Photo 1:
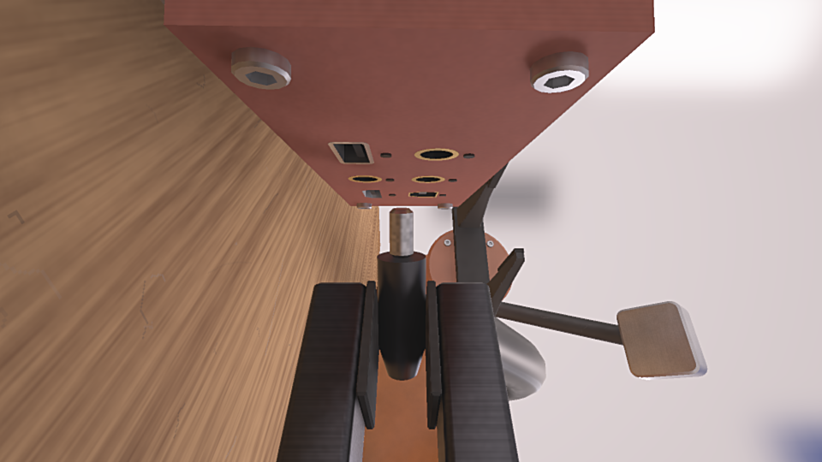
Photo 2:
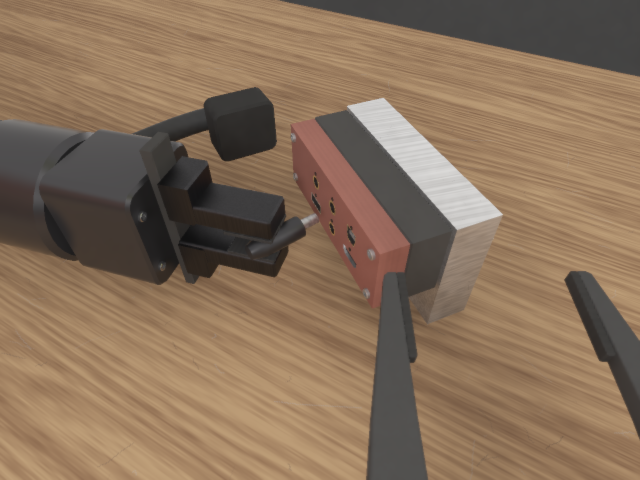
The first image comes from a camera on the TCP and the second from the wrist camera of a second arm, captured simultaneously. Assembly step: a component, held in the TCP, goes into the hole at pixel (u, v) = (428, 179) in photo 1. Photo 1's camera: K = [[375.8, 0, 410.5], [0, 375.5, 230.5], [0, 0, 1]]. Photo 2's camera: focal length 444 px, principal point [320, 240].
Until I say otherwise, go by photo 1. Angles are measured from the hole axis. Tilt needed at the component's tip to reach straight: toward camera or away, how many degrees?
Away, 14.5°

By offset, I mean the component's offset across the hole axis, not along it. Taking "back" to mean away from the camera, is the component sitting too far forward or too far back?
too far forward

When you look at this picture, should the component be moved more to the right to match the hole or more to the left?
right

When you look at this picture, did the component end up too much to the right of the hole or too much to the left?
left
